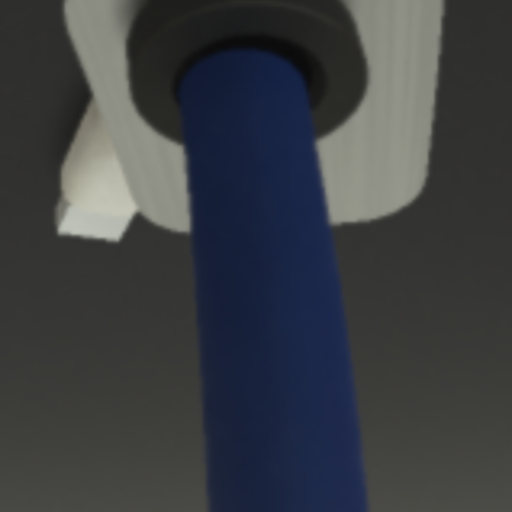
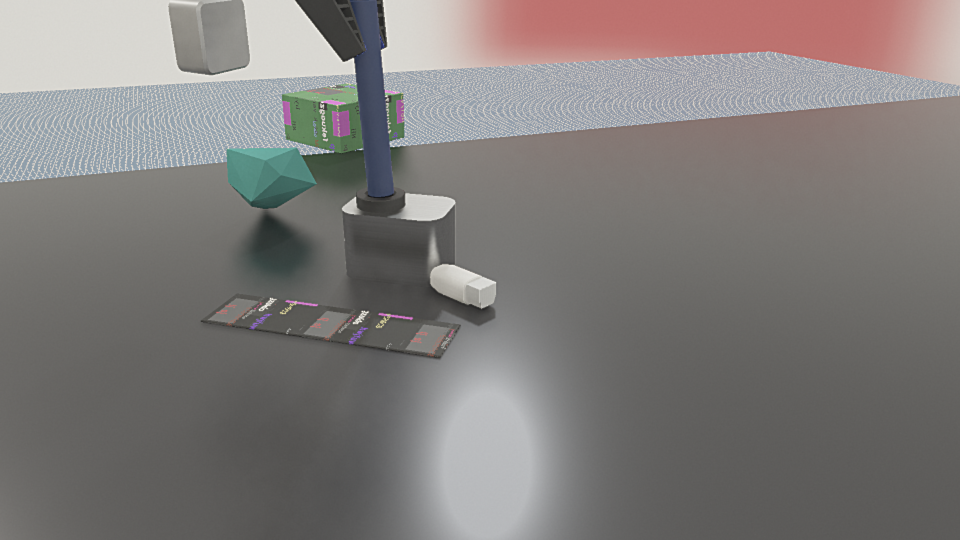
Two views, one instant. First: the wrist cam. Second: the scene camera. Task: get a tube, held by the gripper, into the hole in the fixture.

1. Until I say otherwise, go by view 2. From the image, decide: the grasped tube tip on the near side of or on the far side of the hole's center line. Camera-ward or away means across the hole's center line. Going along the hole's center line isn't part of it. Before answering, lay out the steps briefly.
View 2: tip at [381, 192], hole at [380, 193]
View 1: tip at [242, 94], hole at [250, 86]
Let g be the gap along the axis, d the offset away from view 2's camera, and s the offset to the right in view 2
s ≈ 0.2 mm
In view 2 it looks 0.2 mm out along the axis: 0.95 g + 0.3 d = 0.2
In view 1 it looks -1.0 mm across the axis (right is positive): 0.94 d + 0.35 s = -1.0
Solving: g = 0.6 mm, d = -1.1 mm
So: Near side
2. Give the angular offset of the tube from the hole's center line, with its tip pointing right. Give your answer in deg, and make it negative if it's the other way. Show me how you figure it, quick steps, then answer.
Tip at [381, 192]
50 mm back along its center line: [372, 103]
If it were straight, that would be at [377, 103]
The difference has a component of 5.0 px left
At about 1.88 px/mm, that's 5.0 / 1.88 = 2.7 mm
Its rear end leans asin(2.7 / 50) = 3° that way, so its tip points right
So: 3
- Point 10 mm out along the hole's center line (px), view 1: [260, 145]
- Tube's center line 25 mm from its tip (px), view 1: [263, 250]
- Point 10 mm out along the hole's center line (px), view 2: [379, 176]
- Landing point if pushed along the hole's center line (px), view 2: [381, 193]
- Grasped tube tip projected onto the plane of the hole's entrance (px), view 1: [242, 91]
